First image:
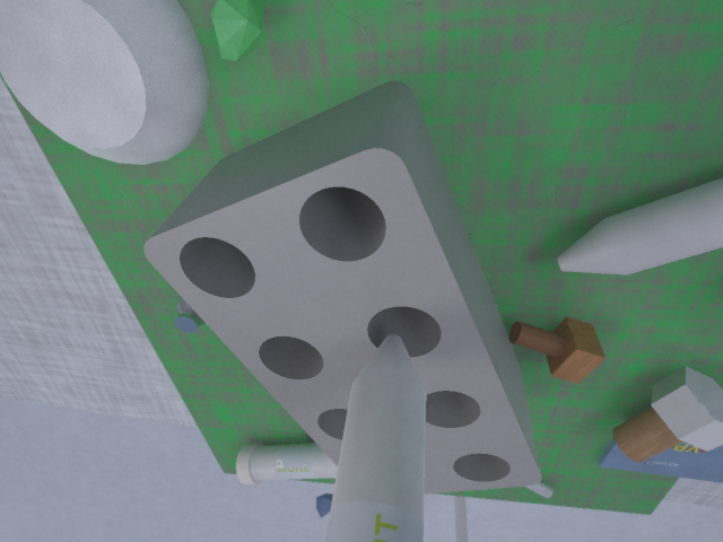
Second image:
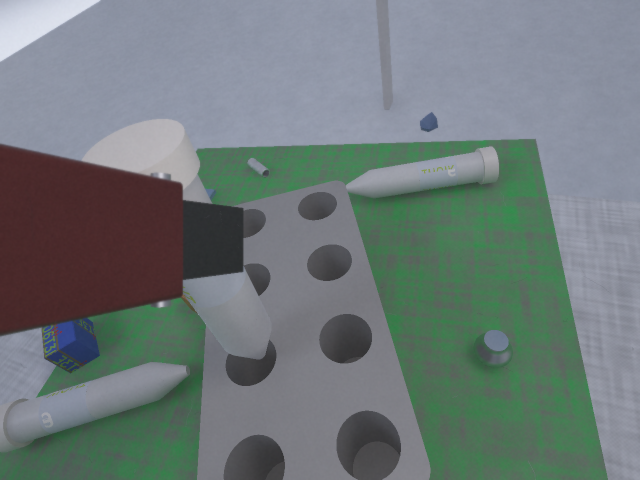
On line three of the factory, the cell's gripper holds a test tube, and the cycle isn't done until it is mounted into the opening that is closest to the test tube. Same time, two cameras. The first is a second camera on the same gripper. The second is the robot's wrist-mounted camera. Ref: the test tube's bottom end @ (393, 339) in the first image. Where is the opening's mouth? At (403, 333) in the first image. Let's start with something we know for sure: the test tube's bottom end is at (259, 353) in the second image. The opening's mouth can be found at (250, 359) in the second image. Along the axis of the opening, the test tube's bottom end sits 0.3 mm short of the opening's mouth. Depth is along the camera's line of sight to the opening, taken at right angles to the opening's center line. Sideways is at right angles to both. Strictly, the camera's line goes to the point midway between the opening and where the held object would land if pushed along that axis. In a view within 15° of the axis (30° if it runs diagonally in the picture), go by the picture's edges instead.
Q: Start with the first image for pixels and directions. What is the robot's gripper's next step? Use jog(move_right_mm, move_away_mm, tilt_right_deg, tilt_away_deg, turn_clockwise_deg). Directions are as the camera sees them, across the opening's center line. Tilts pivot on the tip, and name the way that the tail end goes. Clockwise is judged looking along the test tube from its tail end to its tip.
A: jog(3.8, -4.1, 0, -3, 0)
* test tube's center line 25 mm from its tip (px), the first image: (388, 394)
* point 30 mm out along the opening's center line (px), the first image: (398, 397)
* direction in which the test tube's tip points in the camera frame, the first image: [0.13, -0.67, 0.73]
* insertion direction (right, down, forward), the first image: [0.13, -0.62, 0.77]
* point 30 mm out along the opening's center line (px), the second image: (231, 334)
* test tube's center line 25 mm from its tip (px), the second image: (245, 330)
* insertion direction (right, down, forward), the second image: [0.19, 0.64, 0.75]
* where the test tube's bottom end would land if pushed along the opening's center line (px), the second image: (259, 354)
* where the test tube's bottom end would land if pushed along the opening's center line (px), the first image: (393, 339)

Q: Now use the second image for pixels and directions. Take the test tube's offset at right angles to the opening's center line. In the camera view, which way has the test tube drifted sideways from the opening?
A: To the right

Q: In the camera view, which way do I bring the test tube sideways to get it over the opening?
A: To the left
